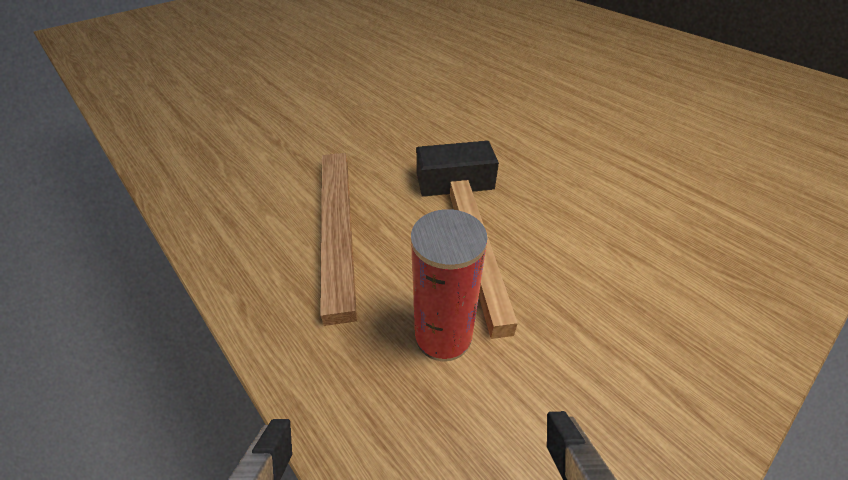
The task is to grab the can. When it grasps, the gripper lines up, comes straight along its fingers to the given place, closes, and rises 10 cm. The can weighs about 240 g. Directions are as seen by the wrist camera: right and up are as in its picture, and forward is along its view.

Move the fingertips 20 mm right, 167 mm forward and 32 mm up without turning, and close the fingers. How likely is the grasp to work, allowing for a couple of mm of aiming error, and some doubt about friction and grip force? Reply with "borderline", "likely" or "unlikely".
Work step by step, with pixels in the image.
Open fingertips: (386, 292) and (508, 289)
Their height above the table: 82 mm
Way in: clear.
The fingers overlap it by 27 mm from their tips.
Width at the pads: 51 mm
Once gripped, the pads press on it about 15° from head-on.
Weight: about 240 g
Center of mass: (445, 292)
The pads can hold that.
Answer: likely

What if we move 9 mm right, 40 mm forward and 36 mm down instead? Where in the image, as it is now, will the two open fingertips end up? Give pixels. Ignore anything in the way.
(338, 472) and (539, 466)

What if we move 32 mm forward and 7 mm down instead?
(314, 418) and (525, 412)

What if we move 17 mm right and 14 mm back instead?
(330, 456) and (610, 448)

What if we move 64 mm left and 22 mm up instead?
(116, 376) and (372, 369)
